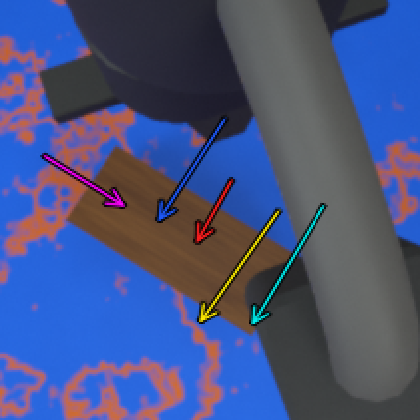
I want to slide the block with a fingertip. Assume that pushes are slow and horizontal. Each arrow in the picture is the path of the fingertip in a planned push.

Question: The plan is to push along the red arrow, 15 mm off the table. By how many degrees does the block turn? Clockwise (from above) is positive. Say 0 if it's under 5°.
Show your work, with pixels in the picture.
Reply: The push goes from (231, 180) to (197, 240).
In the picture, it goes mostly down.
The center of mass is at (184, 241).
The push's line passes right of the center of mass.
Pushing down, right of the center of mass, turns it clockwise.
Answer: 11
